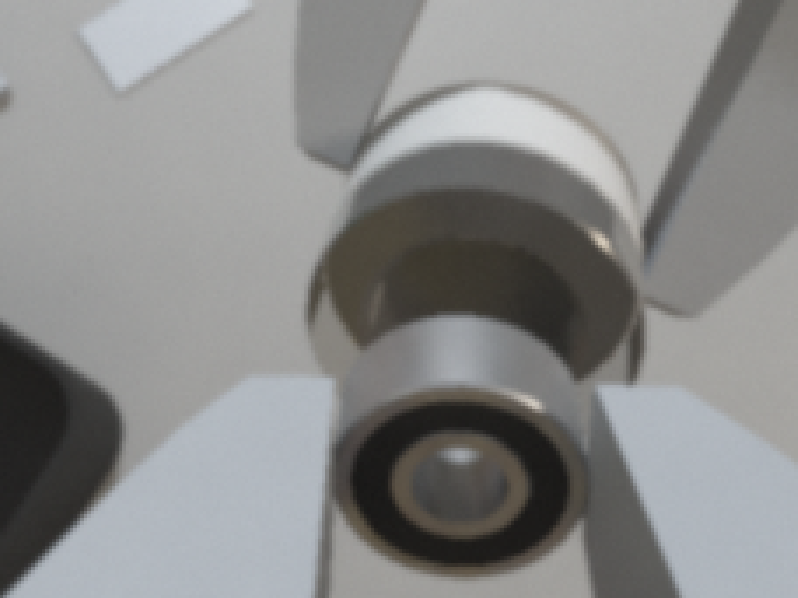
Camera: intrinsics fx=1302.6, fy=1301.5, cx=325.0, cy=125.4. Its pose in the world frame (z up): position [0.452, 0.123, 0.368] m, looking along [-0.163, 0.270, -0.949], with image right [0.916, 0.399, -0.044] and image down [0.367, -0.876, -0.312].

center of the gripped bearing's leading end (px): (459, 414)
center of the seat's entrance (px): (471, 333)
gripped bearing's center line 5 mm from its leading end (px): (459, 454)
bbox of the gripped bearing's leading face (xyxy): [340, 316, 580, 504]
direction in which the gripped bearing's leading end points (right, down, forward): [0.09, -0.46, 0.88]
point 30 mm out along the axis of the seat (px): (440, 551)
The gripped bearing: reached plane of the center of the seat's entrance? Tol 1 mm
no
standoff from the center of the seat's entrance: 20.6 mm
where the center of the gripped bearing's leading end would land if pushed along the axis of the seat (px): (478, 280)
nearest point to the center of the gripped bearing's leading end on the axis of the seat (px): (452, 472)
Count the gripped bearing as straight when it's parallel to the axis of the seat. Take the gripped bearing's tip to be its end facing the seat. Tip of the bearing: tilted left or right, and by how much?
Left by 5.2°
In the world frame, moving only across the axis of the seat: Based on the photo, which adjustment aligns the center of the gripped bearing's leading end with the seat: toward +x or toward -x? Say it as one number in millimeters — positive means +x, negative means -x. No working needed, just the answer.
1.3
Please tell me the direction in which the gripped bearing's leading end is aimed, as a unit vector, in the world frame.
[-0.23, 0.68, -0.70]
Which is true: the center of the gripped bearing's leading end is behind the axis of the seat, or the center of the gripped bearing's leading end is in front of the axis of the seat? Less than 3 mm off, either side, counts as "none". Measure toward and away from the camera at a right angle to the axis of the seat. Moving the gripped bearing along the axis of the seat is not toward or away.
in front
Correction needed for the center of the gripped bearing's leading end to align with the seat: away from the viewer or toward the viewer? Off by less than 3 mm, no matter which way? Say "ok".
away
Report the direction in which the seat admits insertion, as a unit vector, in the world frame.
[-0.14, 0.70, -0.70]
